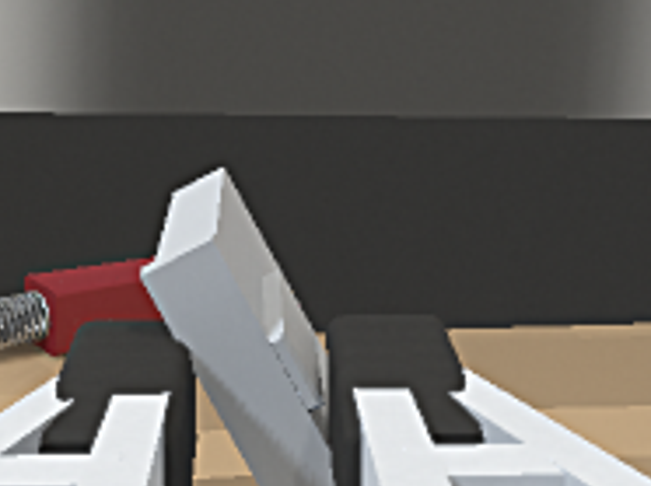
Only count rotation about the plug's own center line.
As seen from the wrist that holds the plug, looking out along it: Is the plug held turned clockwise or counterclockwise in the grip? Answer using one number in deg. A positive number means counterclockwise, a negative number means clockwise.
27
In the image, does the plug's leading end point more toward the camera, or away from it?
away
